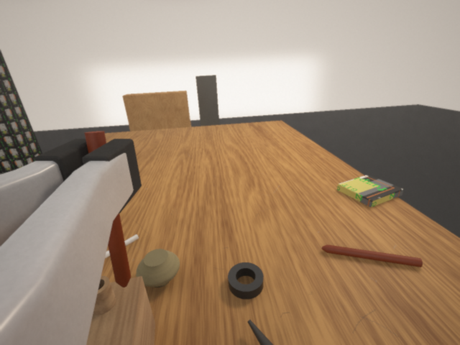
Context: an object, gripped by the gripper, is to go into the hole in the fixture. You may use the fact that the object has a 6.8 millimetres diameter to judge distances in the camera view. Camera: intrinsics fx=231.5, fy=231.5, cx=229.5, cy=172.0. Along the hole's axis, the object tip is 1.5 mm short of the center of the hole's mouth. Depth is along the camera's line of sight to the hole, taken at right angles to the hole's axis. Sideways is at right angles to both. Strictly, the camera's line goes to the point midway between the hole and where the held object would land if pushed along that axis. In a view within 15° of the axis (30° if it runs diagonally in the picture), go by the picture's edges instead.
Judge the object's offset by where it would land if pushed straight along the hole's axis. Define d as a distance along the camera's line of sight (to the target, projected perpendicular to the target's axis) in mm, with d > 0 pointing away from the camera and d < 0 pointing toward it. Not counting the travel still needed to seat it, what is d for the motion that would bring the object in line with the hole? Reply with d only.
10.9
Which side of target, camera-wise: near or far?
Near.
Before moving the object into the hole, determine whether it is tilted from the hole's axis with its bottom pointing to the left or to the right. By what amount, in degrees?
5.8° left
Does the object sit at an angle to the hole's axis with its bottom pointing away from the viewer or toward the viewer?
Toward
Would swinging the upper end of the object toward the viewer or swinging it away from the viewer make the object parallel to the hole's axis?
Toward
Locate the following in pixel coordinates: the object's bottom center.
(124, 285)
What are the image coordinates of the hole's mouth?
(96, 285)
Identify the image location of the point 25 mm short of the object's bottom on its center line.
(115, 238)
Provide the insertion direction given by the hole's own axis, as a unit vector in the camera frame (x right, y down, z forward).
[0.05, 0.91, 0.41]
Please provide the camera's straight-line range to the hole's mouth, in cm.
14.0 cm
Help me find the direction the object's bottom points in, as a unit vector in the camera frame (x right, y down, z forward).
[0.04, 0.96, 0.27]
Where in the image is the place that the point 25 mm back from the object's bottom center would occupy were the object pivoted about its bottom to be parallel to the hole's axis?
(110, 244)
